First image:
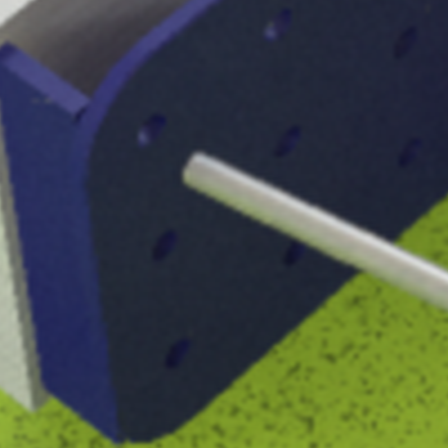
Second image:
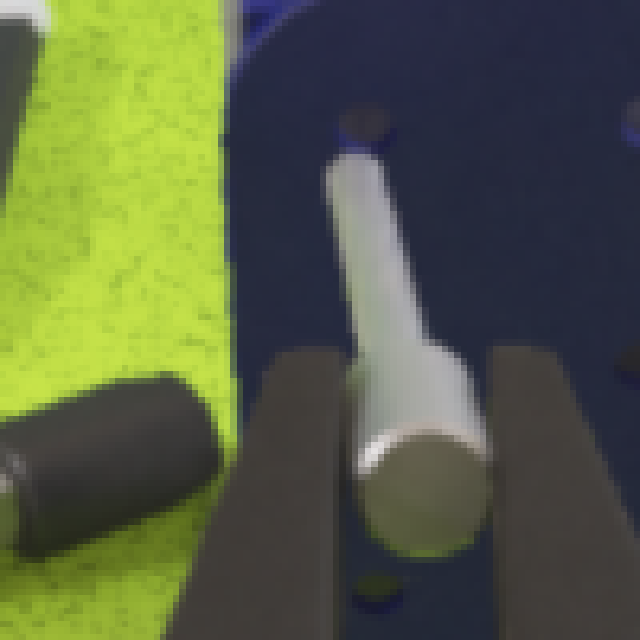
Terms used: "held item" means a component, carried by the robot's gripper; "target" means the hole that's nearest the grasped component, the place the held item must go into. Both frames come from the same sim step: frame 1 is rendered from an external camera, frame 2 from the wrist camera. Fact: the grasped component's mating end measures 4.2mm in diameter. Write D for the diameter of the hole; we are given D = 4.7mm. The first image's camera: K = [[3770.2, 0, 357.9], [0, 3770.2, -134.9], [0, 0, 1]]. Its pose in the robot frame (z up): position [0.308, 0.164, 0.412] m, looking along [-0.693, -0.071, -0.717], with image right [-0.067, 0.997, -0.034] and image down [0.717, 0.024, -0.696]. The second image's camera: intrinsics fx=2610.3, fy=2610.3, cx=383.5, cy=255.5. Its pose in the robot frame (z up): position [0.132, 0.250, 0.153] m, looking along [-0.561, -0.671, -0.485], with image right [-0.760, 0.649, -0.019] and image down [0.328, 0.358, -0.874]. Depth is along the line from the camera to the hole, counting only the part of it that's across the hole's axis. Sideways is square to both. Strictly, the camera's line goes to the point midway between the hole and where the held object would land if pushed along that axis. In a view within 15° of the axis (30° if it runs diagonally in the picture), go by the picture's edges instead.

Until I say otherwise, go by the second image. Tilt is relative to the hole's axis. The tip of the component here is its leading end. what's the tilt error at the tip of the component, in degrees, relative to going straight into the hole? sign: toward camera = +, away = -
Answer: -11°
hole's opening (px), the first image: (151, 129)
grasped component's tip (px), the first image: (196, 169)
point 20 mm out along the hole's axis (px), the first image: (270, 214)
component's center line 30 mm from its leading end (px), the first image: (383, 260)
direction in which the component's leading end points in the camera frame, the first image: [-0.75, -0.30, 0.59]
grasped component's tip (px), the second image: (354, 178)
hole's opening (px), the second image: (366, 130)
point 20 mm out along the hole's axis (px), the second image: (372, 253)
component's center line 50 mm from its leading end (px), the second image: (411, 422)
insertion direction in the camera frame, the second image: [-0.03, -0.48, 0.87]
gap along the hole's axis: 9 mm
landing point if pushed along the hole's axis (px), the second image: (352, 128)
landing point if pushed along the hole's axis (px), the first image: (145, 133)
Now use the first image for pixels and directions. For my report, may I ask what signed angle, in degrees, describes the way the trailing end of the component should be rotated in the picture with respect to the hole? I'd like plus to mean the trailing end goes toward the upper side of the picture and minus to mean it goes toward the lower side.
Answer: -8°
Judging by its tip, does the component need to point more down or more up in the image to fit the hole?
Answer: up
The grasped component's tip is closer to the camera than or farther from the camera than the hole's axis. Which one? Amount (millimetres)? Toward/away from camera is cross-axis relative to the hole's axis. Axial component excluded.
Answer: closer, 1 mm
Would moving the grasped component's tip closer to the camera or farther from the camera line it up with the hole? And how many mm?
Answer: farther, 1 mm
